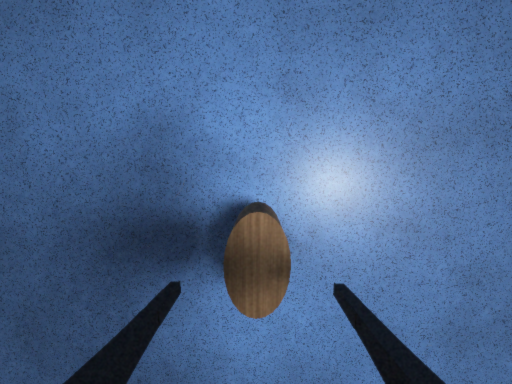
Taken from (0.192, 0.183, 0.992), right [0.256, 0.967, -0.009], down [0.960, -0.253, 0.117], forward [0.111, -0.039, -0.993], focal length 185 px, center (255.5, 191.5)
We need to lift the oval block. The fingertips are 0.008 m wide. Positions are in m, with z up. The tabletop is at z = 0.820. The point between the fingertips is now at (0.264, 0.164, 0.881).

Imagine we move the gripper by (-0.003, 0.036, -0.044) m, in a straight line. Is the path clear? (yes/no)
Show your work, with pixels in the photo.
Path of the gripper's tip: (256, 287) to (295, 242)
Height above the table: 0.061 m to 0.017 m
After 0.042 m, a finger hits the oval block at (223, 265).
Answer: no

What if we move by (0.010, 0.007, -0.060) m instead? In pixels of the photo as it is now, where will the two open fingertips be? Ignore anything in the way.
(215, 255) and (317, 256)

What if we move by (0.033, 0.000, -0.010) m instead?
(200, 319) and (337, 321)

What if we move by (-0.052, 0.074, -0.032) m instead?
(268, 176) and (396, 177)

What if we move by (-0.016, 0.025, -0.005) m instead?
(212, 250) and (362, 251)
